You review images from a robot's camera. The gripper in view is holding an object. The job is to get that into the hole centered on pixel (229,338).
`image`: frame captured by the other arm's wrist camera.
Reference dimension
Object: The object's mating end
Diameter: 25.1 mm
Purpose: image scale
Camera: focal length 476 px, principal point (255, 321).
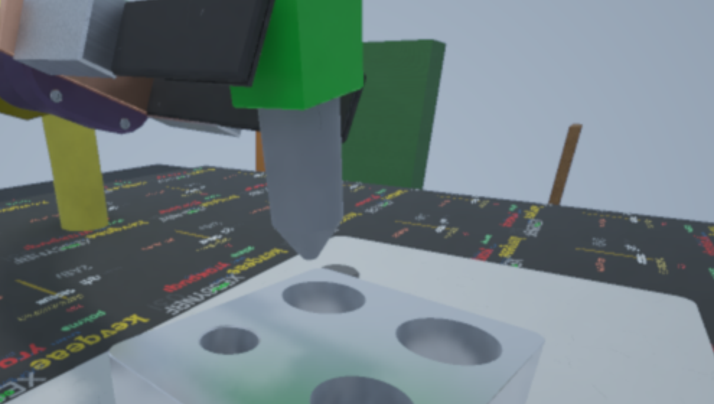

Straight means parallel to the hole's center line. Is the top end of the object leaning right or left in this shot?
Left.

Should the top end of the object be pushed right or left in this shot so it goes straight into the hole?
Right.

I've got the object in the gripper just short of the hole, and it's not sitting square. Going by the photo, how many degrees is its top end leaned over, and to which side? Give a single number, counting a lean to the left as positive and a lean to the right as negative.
8°

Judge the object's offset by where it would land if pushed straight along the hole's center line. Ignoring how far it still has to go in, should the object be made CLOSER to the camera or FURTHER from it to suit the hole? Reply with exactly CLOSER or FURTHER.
FURTHER

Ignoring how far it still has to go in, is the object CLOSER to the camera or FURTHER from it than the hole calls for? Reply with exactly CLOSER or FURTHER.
CLOSER

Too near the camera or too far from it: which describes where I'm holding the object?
Too near the camera.

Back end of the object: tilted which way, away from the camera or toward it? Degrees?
Toward the camera, 9°

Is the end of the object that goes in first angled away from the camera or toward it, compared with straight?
away

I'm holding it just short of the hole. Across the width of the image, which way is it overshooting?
To the right.

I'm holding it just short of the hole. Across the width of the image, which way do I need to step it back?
To the left.
